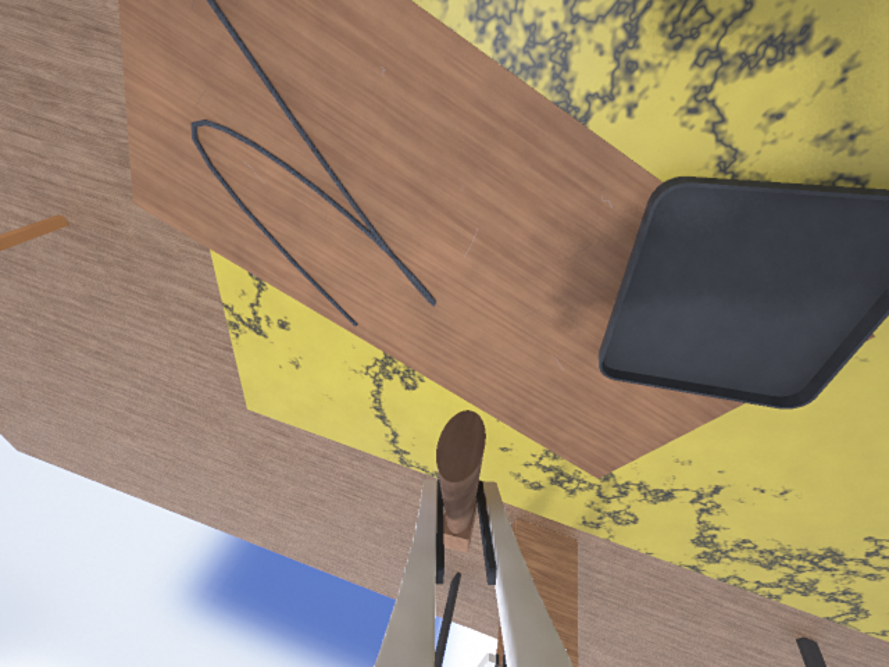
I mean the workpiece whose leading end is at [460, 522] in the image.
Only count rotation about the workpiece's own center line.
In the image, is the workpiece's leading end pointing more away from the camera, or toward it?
away
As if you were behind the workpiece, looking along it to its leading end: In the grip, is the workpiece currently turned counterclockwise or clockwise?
clockwise
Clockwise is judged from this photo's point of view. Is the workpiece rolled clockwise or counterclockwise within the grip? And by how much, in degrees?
15° clockwise
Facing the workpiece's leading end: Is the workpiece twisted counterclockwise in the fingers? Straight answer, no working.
yes
